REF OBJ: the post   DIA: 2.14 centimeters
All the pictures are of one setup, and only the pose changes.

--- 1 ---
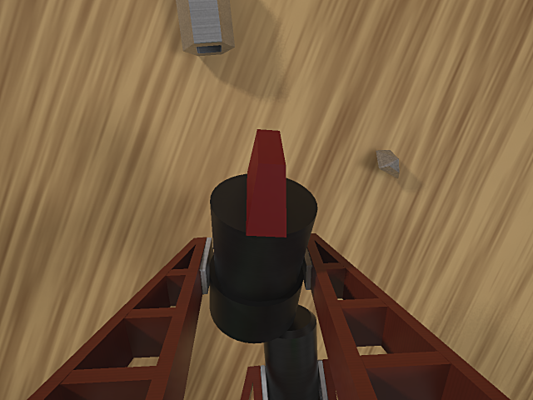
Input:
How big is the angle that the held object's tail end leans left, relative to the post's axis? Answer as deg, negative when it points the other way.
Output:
-8
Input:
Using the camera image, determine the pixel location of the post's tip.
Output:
(288, 316)

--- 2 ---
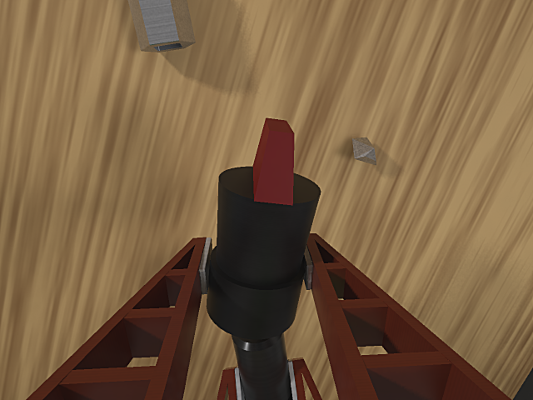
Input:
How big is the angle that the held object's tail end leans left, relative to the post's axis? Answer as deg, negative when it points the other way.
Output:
-15
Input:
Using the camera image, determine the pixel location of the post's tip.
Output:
(256, 326)

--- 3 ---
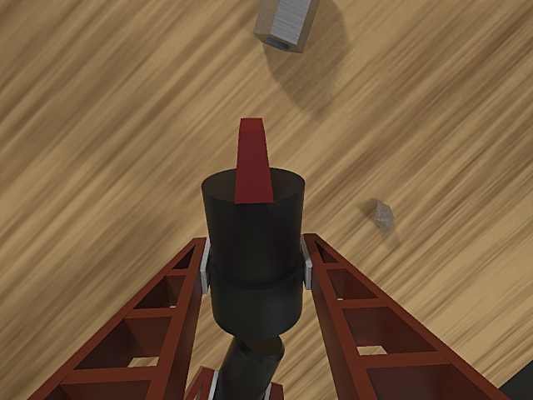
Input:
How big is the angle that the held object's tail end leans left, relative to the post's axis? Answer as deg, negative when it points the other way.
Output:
20
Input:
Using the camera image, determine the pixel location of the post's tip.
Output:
(261, 337)

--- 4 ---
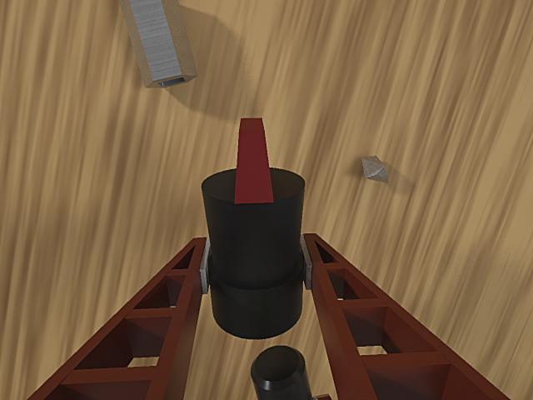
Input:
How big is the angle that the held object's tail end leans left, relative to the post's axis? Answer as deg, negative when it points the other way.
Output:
-9
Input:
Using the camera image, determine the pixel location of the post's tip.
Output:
(276, 362)

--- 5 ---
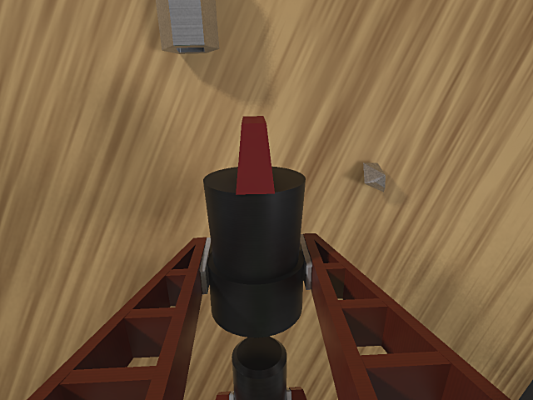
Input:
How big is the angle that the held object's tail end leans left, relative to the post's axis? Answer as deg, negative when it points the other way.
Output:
0
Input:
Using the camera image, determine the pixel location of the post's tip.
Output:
(259, 351)

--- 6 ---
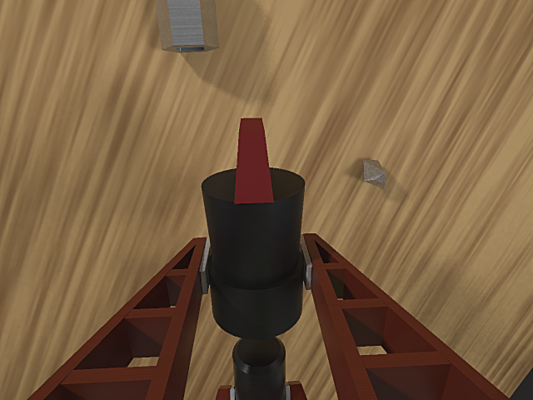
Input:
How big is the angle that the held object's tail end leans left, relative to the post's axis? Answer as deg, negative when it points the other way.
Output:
0
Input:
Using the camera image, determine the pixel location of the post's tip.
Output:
(258, 348)

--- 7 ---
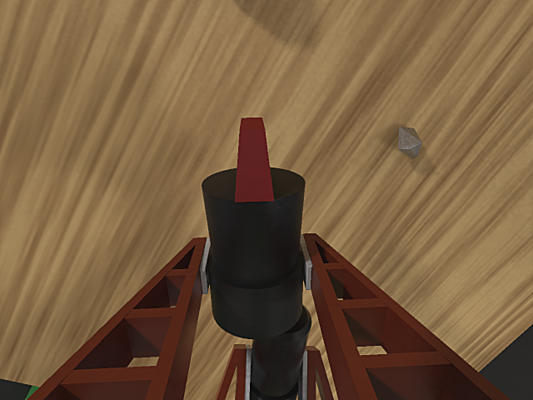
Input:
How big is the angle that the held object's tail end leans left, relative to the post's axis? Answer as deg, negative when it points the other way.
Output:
8
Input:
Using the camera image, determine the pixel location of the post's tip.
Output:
(284, 313)

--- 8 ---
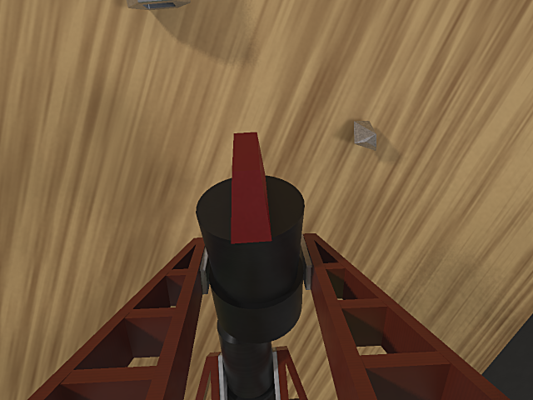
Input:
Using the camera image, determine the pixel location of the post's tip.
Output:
(243, 318)
